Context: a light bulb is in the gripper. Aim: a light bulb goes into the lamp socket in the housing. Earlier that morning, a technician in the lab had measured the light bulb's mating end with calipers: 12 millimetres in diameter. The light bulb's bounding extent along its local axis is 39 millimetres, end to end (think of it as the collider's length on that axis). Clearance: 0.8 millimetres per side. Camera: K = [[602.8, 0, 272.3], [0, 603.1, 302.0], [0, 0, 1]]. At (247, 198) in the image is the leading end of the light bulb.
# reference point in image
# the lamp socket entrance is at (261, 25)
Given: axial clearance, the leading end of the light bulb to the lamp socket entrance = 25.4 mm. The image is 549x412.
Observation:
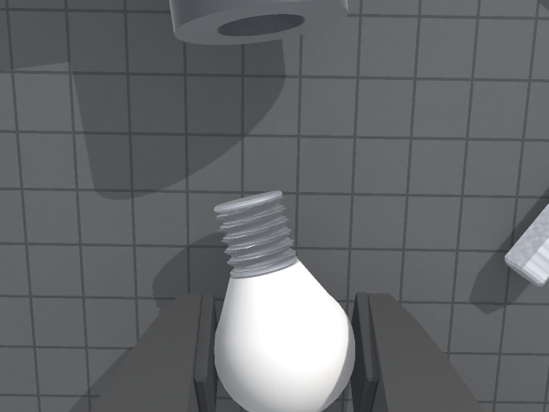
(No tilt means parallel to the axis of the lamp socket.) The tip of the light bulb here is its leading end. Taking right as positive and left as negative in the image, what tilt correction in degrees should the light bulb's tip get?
6.7°
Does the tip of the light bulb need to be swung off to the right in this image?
Yes.
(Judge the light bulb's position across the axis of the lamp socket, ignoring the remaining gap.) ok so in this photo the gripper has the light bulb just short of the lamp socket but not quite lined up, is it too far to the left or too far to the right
too far to the left
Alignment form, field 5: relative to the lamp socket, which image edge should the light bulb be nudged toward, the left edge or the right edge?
Right edge
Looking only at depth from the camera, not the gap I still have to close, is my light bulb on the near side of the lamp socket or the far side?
It's on the far side.
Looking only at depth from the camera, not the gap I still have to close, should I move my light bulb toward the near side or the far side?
Toward the near side.
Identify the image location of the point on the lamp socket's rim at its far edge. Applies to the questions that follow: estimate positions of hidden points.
(260, 34)
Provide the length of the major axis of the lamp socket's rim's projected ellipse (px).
90 px
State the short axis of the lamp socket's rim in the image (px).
19 px
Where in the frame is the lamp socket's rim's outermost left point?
(216, 31)
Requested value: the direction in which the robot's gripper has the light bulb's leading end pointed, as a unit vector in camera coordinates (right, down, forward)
[-0.23, -0.95, -0.23]
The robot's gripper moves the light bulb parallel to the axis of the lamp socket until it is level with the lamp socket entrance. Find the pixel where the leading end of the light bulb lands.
(226, 33)
